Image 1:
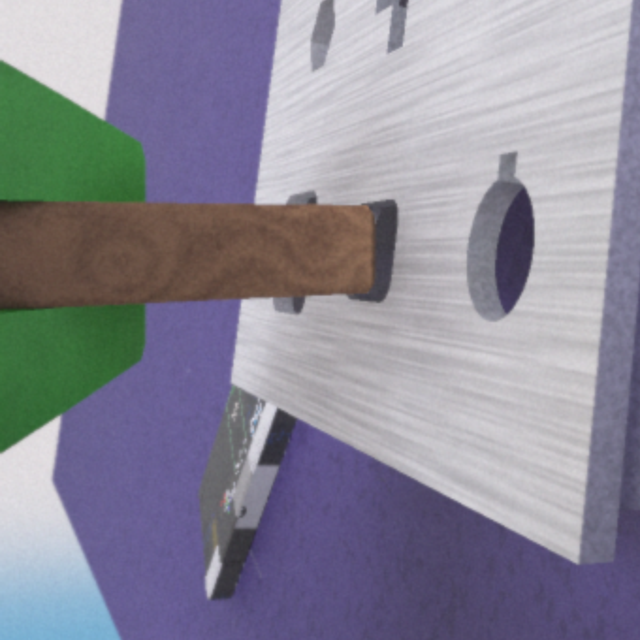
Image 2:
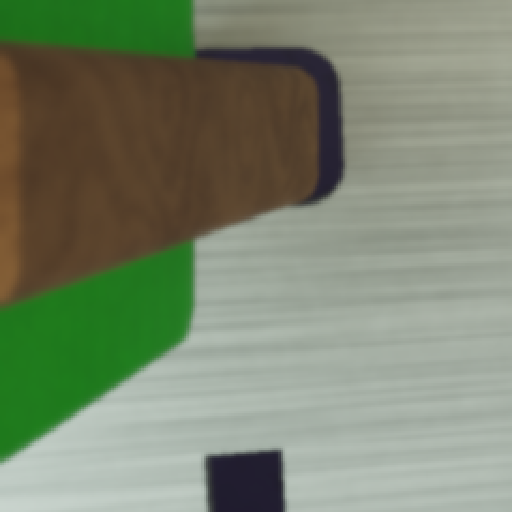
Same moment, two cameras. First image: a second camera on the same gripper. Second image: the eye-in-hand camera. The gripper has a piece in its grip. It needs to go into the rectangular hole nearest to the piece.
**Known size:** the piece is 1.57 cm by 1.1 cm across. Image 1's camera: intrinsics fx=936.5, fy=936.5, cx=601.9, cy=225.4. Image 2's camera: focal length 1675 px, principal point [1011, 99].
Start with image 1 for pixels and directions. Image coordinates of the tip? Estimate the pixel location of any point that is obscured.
[353, 248]
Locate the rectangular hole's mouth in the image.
[370, 251]
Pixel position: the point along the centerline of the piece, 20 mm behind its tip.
[188, 250]
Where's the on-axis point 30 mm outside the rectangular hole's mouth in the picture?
[116, 219]
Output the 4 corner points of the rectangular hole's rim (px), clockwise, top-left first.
[354, 204], [401, 197], [388, 303], [342, 298]
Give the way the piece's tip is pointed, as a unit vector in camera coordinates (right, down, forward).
[0.81, 0.00, 0.58]
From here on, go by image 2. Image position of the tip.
[213, 135]
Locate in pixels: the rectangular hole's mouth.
[224, 129]
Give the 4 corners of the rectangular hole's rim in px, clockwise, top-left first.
[95, 51], [338, 45], [346, 204], [106, 215]
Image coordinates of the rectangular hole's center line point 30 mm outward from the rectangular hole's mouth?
[148, 202]
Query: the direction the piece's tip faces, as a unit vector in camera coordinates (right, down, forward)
[-0.24, 0.00, 0.97]
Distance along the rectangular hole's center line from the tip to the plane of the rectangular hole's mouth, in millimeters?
2 mm
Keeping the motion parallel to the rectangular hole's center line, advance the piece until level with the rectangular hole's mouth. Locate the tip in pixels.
[218, 130]
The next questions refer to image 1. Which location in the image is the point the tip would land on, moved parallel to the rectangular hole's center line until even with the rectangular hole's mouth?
[371, 250]
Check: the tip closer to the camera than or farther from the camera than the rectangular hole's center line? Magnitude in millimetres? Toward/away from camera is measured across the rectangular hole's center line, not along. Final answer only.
0 mm
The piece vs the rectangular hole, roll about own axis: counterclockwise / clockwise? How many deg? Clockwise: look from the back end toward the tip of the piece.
1.7° clockwise
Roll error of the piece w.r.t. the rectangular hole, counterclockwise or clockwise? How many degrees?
1.7° clockwise
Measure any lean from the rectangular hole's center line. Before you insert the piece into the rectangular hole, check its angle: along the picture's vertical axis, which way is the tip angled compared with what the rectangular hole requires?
Up
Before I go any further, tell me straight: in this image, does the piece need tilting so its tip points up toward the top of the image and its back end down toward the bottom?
No
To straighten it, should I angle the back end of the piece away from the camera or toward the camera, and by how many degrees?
Away from the camera, 3.1 degrees
